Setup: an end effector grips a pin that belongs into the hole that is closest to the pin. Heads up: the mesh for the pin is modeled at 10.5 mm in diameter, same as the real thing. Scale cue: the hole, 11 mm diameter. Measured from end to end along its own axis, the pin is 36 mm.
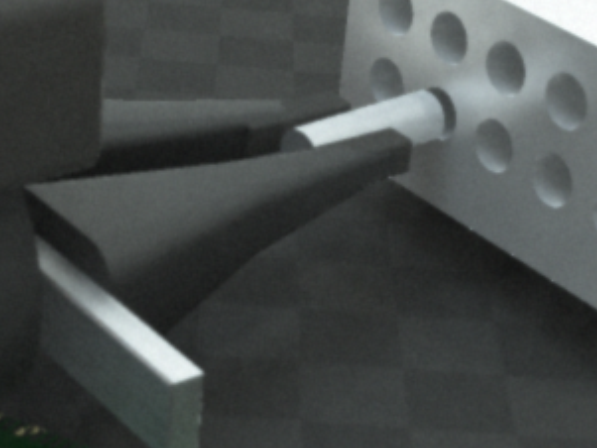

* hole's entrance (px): (438, 113)
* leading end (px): (425, 115)
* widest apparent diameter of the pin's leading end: 51 px
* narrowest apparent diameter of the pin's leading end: 35 px
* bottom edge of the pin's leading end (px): (432, 140)
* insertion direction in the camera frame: [0.77, -0.24, 0.59]
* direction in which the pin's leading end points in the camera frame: [0.71, -0.27, 0.65]
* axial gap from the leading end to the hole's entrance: 2.4 mm
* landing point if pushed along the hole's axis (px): (434, 113)
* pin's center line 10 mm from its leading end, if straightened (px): (388, 124)
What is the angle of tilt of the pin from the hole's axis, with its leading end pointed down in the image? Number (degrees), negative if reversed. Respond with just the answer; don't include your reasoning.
-2
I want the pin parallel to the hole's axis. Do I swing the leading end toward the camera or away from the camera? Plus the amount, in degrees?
toward, 4°
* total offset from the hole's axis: 1.3 mm
